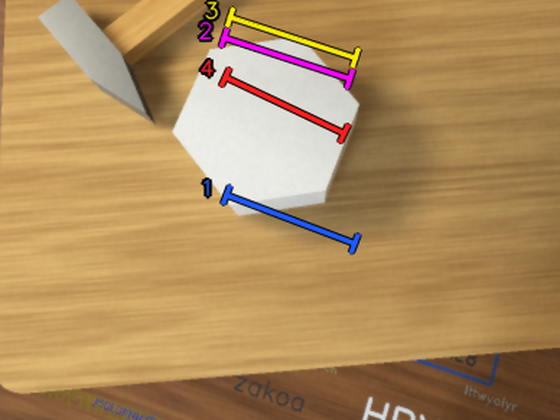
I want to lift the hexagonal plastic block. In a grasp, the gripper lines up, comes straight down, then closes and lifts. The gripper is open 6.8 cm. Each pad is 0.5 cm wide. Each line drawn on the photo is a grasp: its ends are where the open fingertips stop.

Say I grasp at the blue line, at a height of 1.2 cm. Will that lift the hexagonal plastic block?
No.
